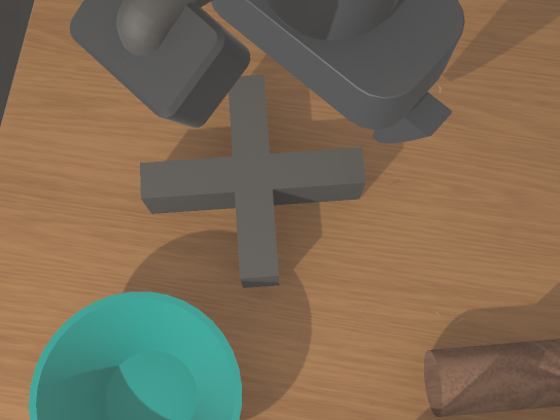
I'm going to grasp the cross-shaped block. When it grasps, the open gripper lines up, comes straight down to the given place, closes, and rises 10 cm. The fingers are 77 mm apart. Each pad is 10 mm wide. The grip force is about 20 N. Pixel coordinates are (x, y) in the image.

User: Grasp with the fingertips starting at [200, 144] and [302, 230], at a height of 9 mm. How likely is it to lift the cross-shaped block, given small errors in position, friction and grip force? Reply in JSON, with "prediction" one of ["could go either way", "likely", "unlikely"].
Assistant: {"prediction": "likely"}
